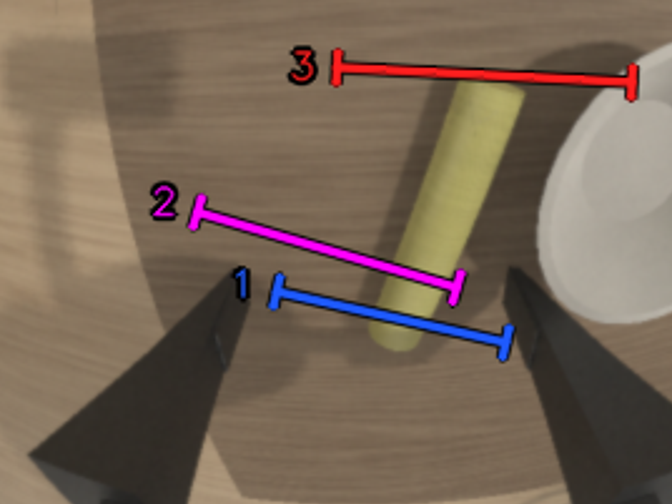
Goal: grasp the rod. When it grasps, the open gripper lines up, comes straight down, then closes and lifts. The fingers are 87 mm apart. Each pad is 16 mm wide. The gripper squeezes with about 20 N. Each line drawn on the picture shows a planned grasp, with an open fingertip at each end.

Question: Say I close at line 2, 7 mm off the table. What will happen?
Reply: It's held firmly, and lifts cleanly.
